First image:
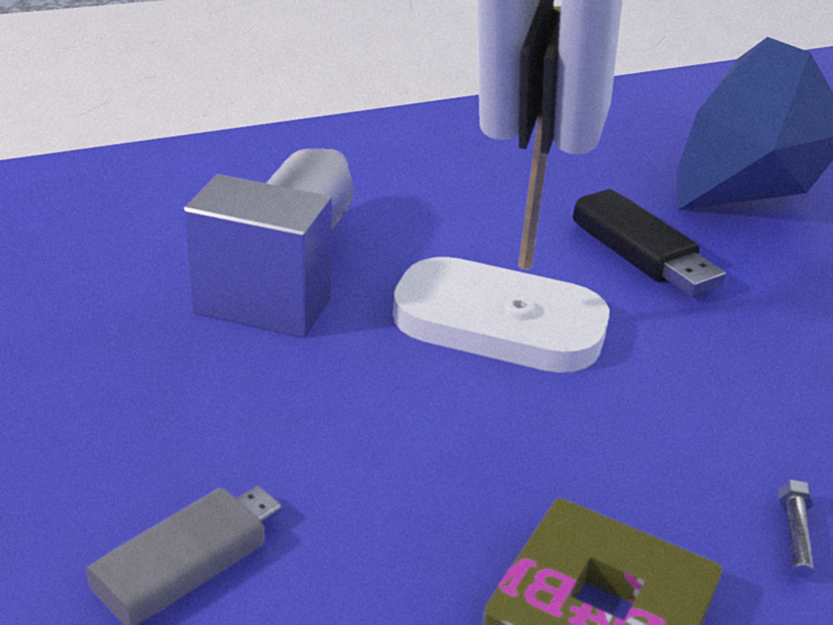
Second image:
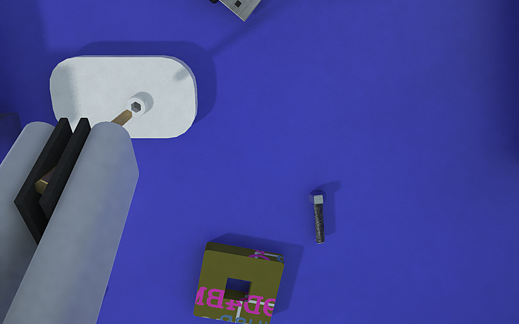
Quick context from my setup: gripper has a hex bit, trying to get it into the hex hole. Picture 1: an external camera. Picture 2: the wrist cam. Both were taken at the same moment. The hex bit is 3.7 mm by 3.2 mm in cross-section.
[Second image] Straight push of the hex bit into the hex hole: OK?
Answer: Yes. It's lined up and straight, so push it straight in.
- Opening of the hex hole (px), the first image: [519, 303]
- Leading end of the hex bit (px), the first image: [525, 266]
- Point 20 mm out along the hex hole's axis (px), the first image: [529, 235]
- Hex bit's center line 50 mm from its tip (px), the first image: [550, 76]
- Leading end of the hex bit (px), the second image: [127, 114]
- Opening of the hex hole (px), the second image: [135, 107]
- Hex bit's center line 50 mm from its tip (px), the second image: [70, 163]
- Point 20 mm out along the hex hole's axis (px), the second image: [120, 120]
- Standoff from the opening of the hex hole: 11.2 mm
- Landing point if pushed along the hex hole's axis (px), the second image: [136, 107]
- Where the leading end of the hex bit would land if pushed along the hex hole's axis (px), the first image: [520, 303]
